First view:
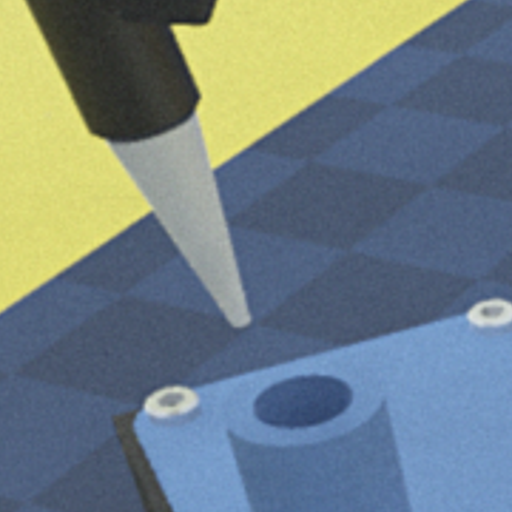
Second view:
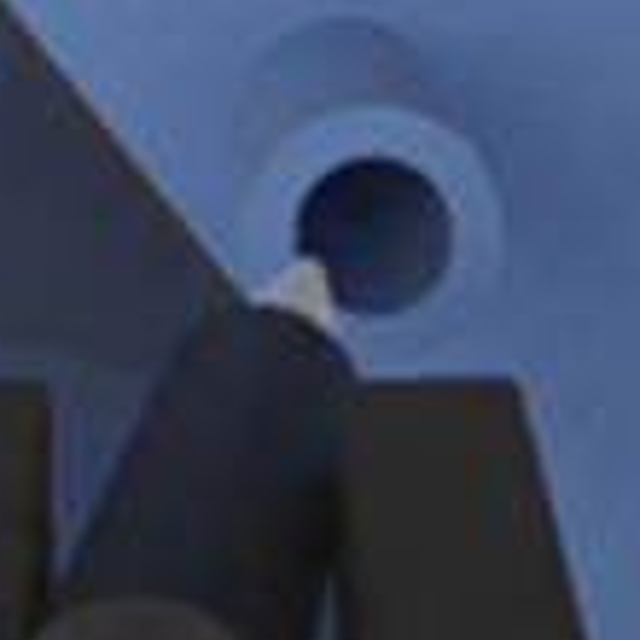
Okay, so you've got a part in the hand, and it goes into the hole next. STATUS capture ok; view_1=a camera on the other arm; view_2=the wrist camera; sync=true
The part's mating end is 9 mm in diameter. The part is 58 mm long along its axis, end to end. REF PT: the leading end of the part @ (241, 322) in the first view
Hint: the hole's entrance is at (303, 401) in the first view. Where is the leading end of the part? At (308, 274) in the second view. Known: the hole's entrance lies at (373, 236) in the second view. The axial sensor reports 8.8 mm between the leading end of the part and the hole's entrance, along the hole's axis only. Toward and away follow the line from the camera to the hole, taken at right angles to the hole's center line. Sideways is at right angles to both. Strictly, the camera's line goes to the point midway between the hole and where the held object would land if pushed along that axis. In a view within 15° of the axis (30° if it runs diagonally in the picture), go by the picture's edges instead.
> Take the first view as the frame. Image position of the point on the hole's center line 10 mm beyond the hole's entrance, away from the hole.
(280, 317)

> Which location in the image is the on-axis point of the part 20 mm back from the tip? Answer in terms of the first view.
(156, 136)

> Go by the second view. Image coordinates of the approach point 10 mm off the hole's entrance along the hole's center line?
(387, 285)

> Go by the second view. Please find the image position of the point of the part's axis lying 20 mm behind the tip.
(266, 391)

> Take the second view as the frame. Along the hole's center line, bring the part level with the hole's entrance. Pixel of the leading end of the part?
(300, 231)

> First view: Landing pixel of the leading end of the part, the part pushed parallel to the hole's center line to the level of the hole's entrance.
(262, 395)

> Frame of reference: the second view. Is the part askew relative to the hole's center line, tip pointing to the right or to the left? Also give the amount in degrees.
9° right

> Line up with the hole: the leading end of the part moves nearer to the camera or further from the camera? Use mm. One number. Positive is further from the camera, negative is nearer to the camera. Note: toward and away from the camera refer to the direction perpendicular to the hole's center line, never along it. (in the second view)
1.4

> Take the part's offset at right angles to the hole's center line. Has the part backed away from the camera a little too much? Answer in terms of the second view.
No

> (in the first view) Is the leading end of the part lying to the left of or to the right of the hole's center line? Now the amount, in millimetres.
3.8 mm left

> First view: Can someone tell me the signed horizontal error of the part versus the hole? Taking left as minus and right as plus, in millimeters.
-3.8 mm
